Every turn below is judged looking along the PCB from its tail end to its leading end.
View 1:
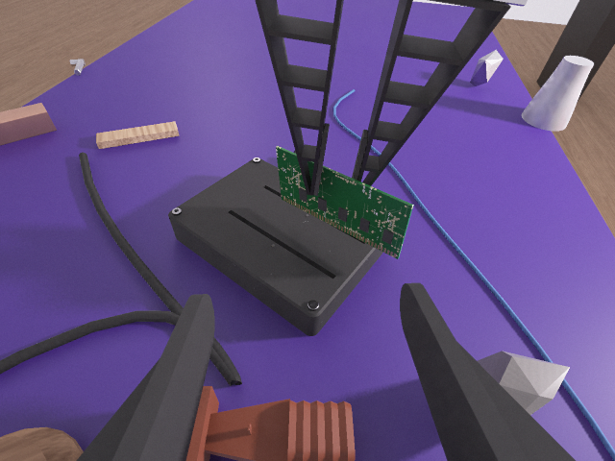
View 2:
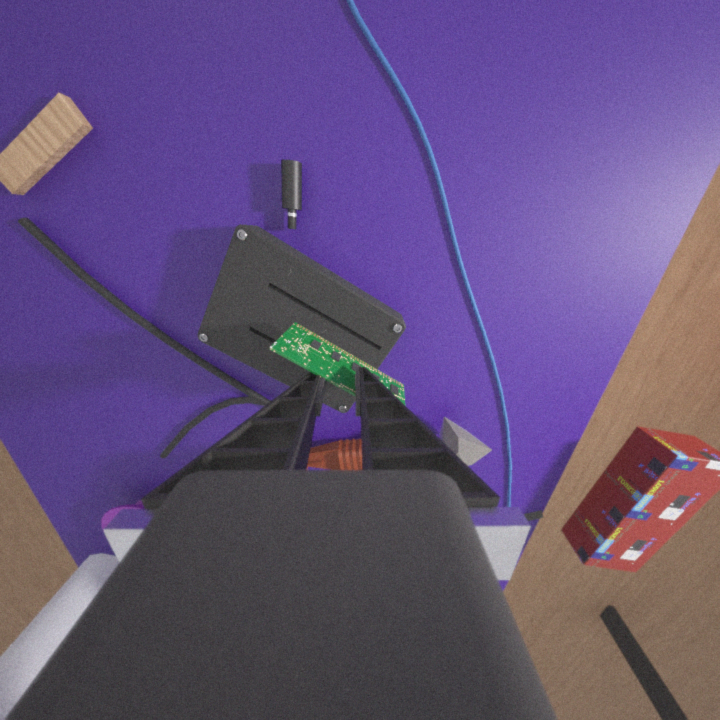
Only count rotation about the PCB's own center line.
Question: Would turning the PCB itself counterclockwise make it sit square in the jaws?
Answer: Yes

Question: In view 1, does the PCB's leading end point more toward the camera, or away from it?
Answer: Away

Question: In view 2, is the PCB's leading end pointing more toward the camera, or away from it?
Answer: Away

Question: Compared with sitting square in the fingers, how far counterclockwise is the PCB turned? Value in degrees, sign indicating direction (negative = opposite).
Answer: -29.1
